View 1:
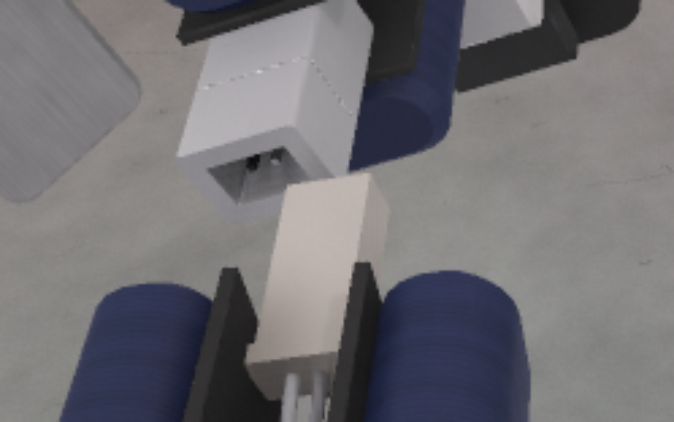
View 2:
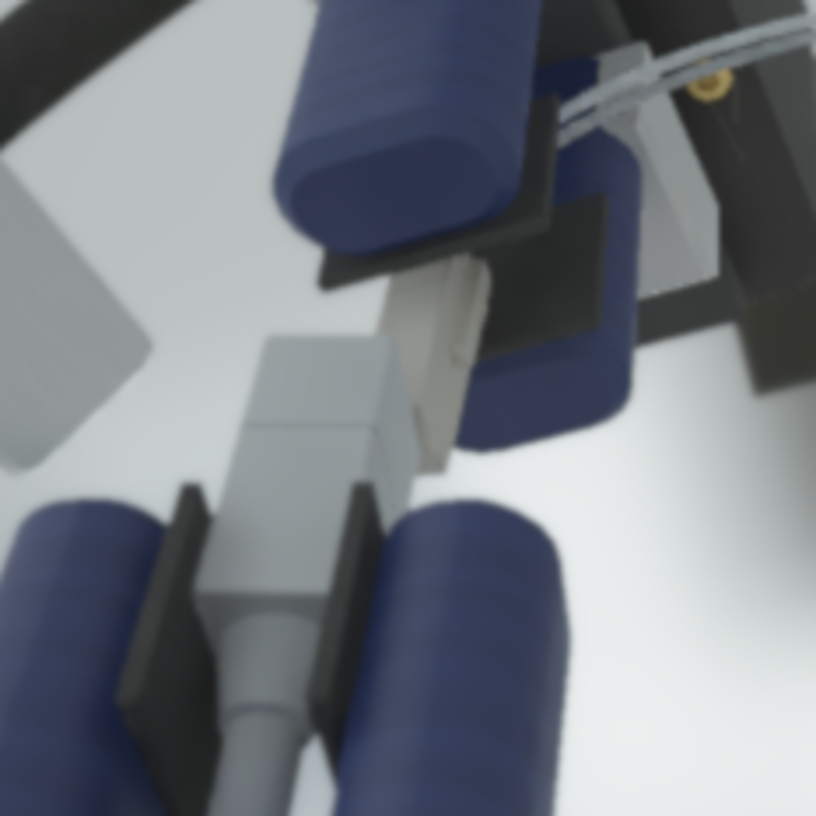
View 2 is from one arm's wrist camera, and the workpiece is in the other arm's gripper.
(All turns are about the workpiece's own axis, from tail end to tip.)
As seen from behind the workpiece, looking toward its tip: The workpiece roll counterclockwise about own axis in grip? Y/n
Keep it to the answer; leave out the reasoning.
Yes

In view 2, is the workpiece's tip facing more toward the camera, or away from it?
Toward
